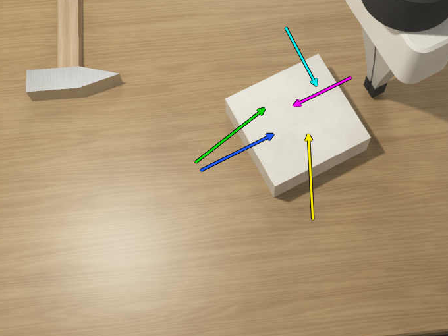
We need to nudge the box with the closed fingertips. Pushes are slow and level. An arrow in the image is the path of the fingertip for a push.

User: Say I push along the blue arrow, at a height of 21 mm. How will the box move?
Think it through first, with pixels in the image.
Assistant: The push goes from (201, 170) to (272, 134).
In the image, it goes mostly right.
The center of mass is at (296, 124).
The push's line passes through the center of mass.
Pushing right, through the center of mass, slides it with almost no turn.
Answer: It slides along with almost no turn.
